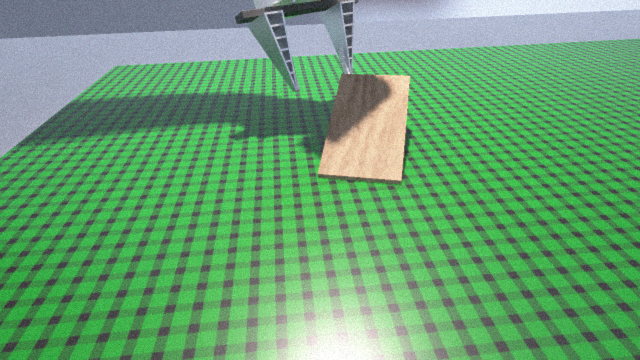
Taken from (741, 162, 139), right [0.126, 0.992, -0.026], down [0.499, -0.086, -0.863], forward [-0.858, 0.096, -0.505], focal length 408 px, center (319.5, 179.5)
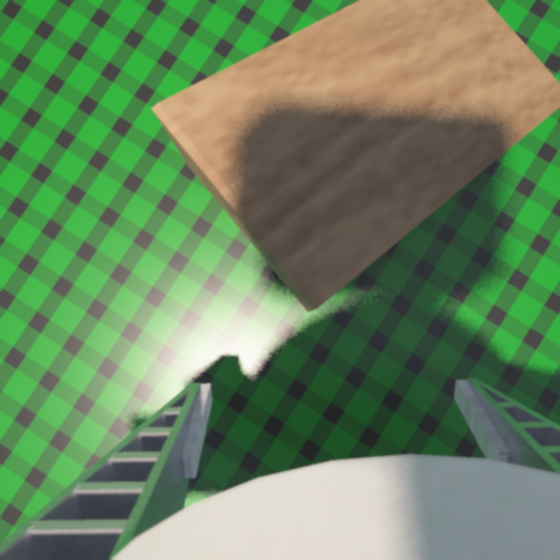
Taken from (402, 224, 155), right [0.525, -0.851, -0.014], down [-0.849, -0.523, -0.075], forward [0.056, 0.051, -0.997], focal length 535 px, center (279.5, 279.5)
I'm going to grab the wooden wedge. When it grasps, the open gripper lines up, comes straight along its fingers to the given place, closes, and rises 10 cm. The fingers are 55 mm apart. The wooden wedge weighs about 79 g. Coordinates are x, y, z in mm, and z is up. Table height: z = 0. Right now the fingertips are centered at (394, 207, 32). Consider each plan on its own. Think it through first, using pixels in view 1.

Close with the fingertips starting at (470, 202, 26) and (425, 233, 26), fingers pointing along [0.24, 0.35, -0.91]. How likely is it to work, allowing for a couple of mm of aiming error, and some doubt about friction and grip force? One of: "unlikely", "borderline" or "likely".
Open fingertips: (331, 123) and (360, 99)
Their height above the table: 26 mm
Way in: a finger hits the wooden wedge at (351, 77).
Answer: unlikely

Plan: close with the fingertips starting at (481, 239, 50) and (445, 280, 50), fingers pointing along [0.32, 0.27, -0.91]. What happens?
Open fingertips: (386, 92) and (427, 74)
Their height above the table: 50 mm
Way in: clear.
Between the pads: nothing. They close 19 mm to the side of it.
Answer: The fingers miss it, and close on air.
